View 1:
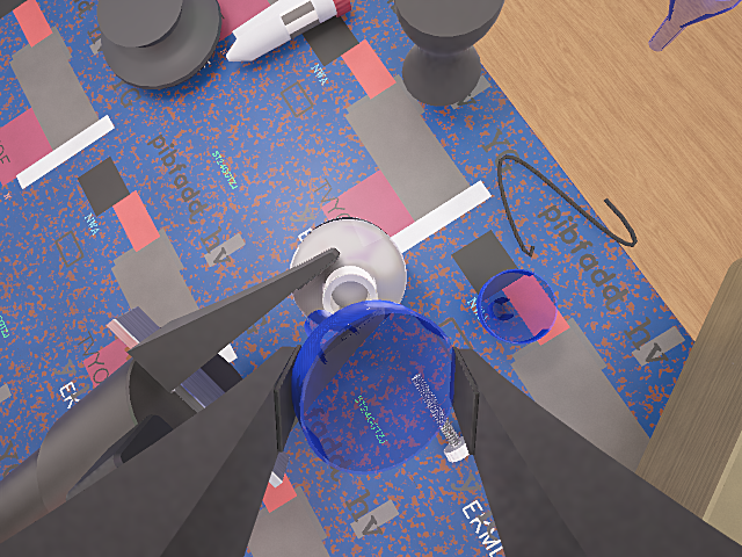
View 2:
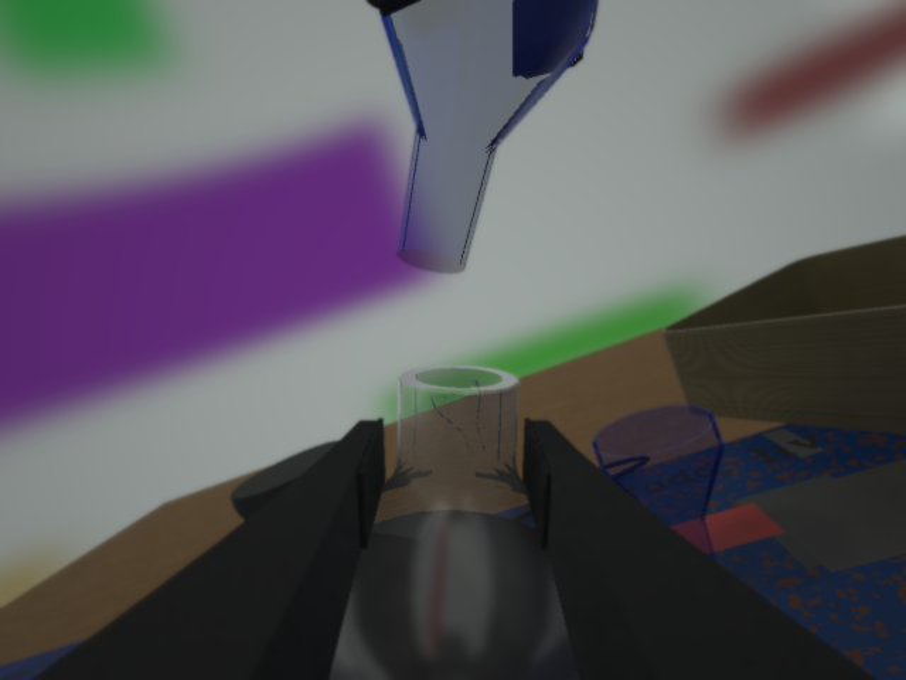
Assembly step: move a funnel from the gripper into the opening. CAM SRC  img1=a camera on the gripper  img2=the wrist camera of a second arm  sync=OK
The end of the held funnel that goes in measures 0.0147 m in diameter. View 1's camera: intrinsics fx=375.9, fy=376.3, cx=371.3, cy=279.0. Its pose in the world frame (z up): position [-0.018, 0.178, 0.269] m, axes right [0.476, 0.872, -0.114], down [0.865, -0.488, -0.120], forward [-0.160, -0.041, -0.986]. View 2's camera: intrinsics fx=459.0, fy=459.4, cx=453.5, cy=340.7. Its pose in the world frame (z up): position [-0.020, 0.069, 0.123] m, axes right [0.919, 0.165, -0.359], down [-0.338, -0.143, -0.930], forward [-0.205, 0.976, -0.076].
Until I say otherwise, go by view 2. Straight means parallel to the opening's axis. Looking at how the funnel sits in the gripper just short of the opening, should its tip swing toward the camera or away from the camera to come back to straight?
Its tip should swing 16° away from the camera.

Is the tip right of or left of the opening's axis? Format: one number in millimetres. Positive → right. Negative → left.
-5.6

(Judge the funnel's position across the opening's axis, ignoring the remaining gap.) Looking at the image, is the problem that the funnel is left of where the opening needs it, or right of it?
It's left of it.

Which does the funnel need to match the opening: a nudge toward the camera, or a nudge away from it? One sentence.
It needs a nudge away from the camera.

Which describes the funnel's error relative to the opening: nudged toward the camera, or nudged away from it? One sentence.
It's nudged toward the camera.

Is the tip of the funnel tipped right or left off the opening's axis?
Left

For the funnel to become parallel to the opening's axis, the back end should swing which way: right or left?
Left
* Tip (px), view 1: [320, 325]
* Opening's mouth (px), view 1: [350, 301]
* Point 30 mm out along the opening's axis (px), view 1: [352, 324]
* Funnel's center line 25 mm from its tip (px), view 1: [341, 347]
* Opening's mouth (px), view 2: [458, 376]
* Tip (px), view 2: [430, 262]
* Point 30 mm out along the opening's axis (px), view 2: [462, 223]
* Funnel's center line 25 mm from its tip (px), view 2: [458, 127]
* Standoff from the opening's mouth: 22.4 mm
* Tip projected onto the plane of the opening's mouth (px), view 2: [428, 390]
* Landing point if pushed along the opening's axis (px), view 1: [322, 307]

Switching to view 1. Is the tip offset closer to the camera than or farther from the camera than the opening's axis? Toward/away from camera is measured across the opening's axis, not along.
Farther
